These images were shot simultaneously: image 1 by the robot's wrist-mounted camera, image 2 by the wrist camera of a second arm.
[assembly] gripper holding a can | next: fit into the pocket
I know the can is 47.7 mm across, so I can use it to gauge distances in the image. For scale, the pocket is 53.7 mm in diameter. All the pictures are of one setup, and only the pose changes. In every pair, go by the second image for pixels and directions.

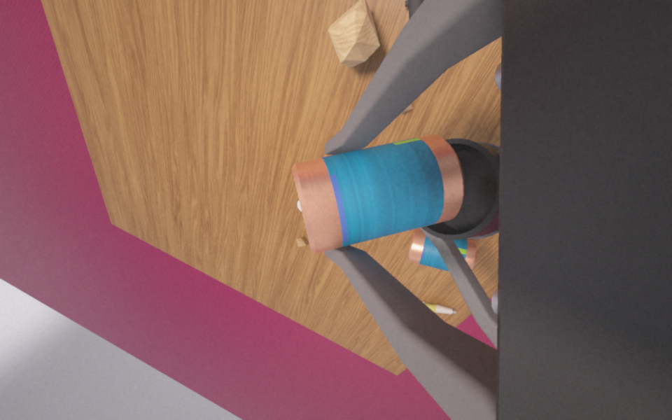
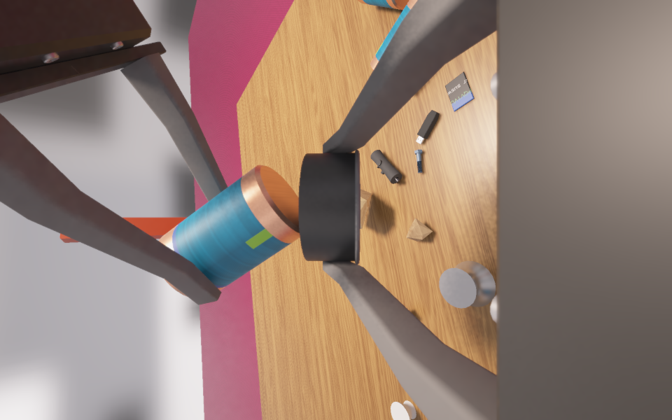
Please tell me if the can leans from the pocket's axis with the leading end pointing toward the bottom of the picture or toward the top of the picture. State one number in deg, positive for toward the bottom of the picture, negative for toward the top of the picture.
-33
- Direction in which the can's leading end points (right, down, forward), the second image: [0.82, -0.54, -0.19]

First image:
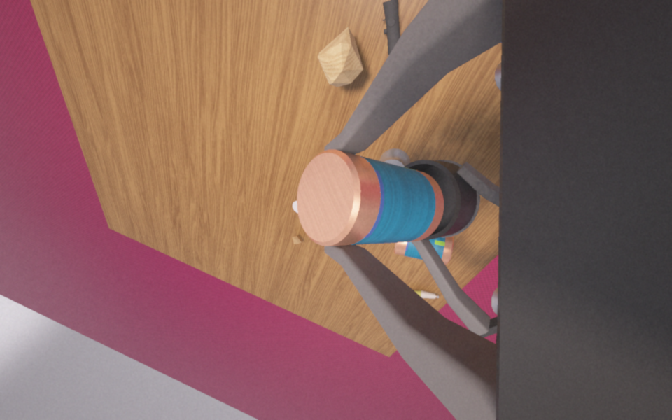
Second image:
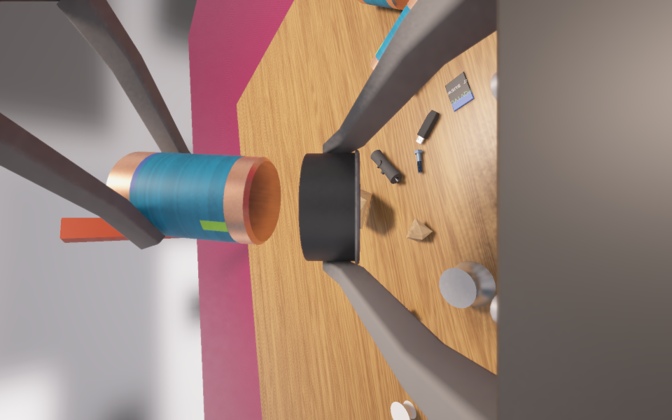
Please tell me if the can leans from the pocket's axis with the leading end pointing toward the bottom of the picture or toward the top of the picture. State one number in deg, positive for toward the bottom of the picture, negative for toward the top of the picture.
4
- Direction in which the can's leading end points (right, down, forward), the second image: [0.99, 0.07, -0.16]

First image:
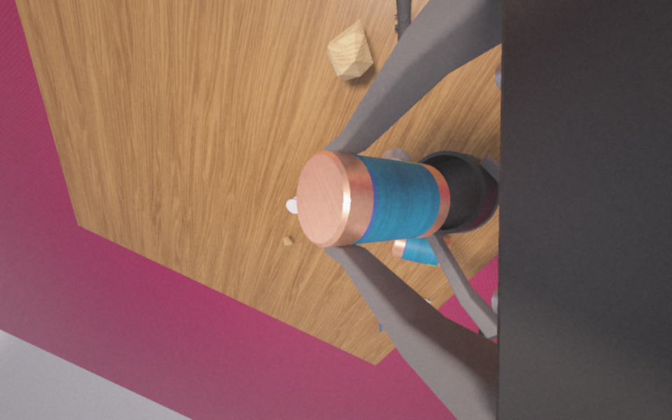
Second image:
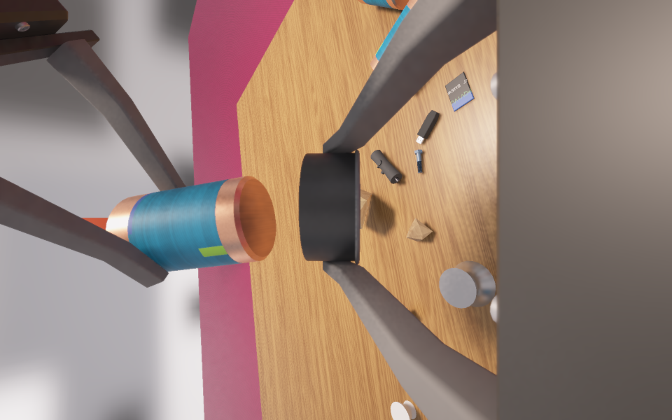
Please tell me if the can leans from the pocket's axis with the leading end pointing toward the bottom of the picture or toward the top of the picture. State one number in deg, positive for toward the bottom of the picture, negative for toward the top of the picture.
-8
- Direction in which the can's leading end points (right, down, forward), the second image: [0.97, -0.14, -0.18]
